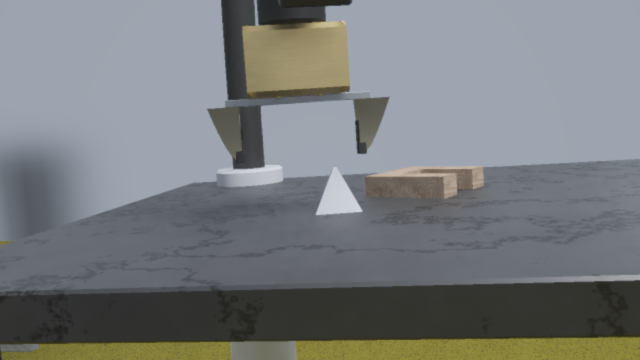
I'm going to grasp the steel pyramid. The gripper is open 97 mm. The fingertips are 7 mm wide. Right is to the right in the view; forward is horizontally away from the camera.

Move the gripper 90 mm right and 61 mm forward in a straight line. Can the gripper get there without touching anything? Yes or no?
Yes
